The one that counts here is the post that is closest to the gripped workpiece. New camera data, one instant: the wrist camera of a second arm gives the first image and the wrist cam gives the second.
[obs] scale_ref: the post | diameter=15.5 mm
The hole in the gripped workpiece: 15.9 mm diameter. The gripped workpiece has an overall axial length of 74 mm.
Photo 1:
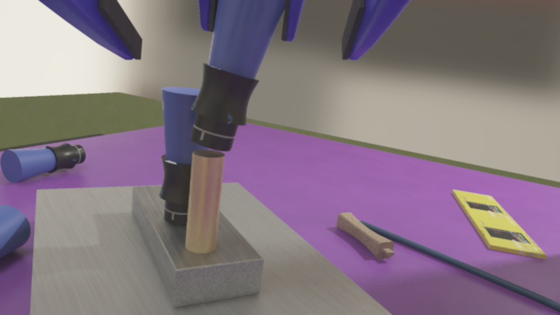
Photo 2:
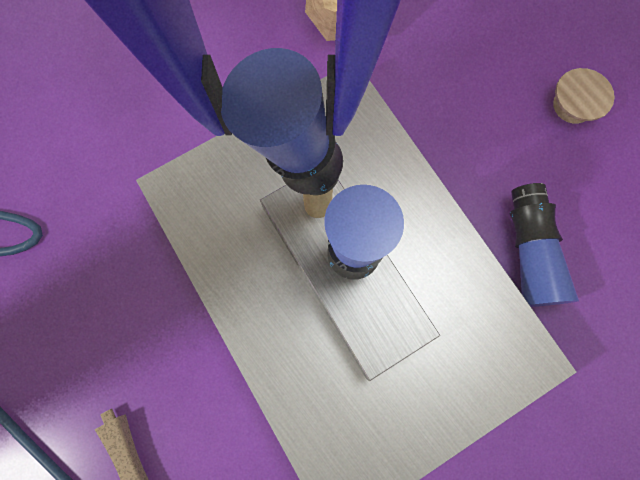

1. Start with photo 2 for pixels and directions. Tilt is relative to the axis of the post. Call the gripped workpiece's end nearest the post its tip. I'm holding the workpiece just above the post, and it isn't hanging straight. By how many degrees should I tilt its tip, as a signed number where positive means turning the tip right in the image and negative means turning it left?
-10°
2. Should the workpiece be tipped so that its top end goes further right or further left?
right
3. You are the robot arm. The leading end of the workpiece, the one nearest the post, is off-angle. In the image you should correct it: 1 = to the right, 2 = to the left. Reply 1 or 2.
2
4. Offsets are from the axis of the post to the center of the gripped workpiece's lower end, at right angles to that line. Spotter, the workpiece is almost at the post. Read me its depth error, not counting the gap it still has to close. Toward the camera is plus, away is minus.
+2 mm
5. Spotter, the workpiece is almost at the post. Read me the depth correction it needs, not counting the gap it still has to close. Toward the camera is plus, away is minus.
-2 mm
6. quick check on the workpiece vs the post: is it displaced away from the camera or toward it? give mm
toward the camera, 2 mm
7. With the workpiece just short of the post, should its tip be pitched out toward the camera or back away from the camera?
Out toward the camera
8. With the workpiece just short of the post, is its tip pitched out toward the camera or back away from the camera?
Back away from the camera
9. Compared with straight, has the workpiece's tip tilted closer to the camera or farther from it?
Farther from the camera.
